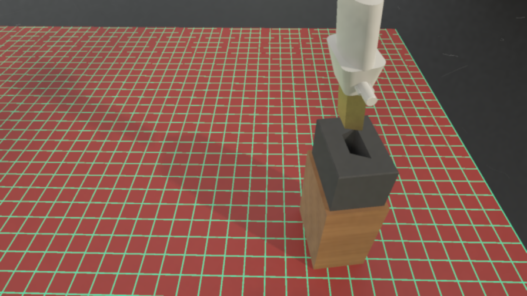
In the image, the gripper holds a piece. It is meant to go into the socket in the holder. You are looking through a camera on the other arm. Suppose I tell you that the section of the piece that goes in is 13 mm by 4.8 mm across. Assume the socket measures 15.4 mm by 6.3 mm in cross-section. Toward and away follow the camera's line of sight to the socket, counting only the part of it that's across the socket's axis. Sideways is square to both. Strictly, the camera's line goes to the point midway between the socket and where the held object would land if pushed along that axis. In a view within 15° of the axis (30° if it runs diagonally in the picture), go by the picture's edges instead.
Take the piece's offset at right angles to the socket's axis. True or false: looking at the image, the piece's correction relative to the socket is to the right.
True
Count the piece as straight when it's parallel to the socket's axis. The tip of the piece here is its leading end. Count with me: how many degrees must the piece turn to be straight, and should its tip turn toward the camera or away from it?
4 degrees, toward the camera.
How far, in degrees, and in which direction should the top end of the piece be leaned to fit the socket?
6° to the right
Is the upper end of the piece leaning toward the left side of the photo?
Yes
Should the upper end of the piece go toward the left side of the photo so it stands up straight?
No
